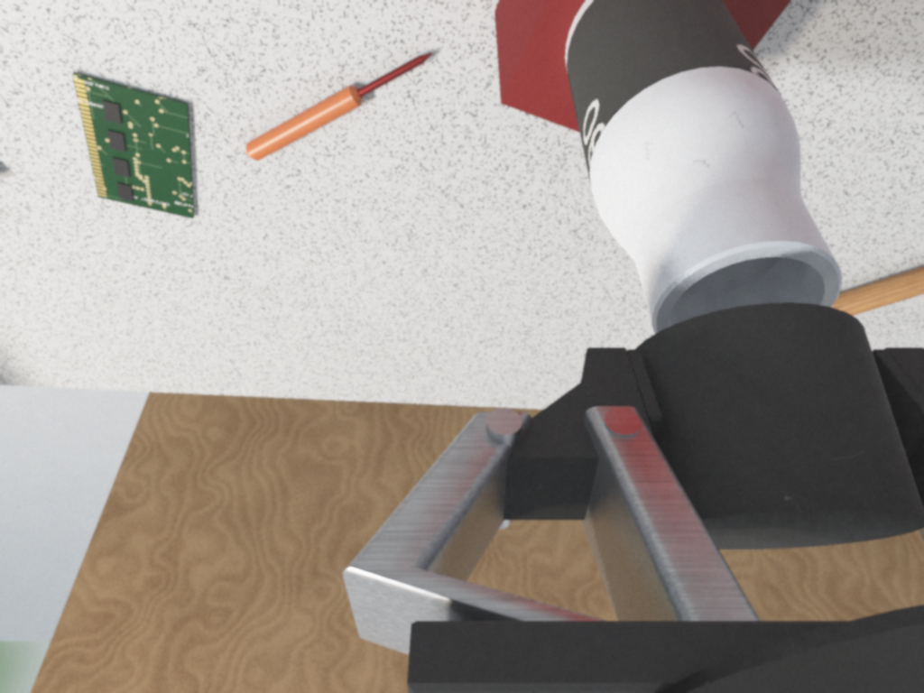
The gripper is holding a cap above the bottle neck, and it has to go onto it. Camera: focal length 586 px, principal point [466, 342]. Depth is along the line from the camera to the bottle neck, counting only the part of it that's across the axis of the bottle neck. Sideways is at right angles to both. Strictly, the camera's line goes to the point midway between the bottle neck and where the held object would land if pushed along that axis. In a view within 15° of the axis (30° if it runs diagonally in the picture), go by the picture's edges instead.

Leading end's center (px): [737, 356]
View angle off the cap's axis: 67 deg
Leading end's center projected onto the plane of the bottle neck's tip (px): [722, 314]
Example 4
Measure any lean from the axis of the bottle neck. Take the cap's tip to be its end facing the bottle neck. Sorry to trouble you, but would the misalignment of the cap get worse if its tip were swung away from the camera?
No
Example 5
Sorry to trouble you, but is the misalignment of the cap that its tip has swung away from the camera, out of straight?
No
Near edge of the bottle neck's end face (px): [725, 256]
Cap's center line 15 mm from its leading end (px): [756, 444]
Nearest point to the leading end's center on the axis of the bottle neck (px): [760, 352]
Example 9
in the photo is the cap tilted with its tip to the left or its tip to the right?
right
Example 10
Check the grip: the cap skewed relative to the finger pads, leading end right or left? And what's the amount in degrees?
1 deg right
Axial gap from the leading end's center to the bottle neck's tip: 9 mm
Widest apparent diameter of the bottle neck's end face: 188 px
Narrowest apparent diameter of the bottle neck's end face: 103 px
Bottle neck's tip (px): [744, 310]
